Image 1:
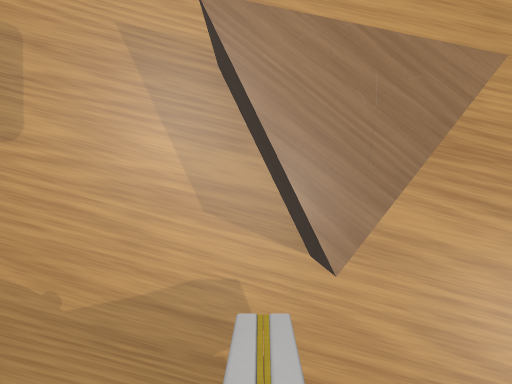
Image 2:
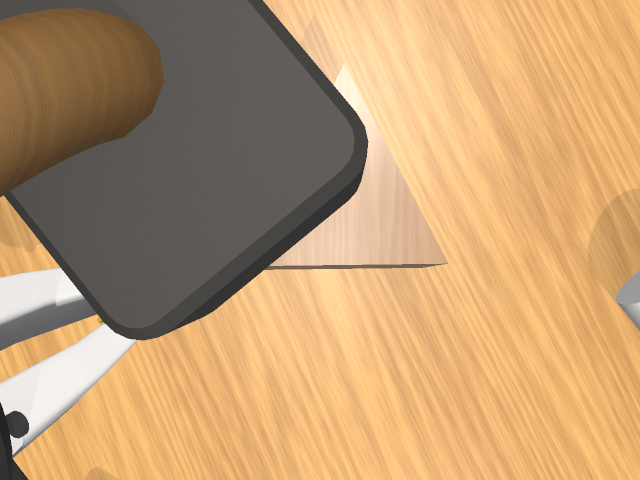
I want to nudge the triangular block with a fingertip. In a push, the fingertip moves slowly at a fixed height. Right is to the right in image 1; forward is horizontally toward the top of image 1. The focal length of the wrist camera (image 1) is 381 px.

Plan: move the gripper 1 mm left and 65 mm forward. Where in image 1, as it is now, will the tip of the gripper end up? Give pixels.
[258, 105]

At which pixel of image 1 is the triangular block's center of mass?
[328, 128]

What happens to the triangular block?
It slides, and turns clockwise by about 10° (seen from above).

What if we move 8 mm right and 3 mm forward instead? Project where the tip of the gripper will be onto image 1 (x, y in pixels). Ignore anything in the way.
[293, 326]

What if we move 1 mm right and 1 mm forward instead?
[265, 333]
